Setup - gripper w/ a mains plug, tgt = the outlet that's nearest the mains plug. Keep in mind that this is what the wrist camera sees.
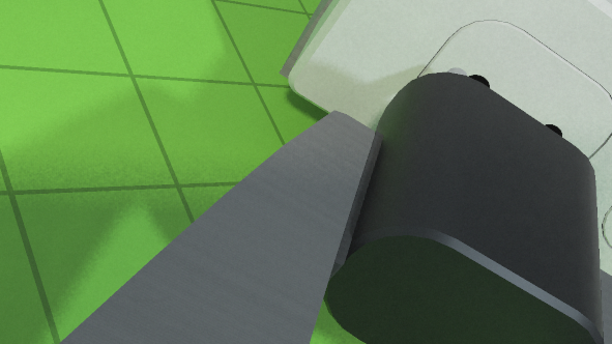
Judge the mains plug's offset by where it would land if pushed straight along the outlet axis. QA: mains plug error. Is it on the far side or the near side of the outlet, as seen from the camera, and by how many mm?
Near side, 5.5 mm

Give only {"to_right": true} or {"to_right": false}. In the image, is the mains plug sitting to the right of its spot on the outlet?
{"to_right": false}

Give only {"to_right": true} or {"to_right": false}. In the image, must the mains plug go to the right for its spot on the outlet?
{"to_right": true}

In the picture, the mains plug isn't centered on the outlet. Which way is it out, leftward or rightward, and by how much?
Leftward, 3.6 mm
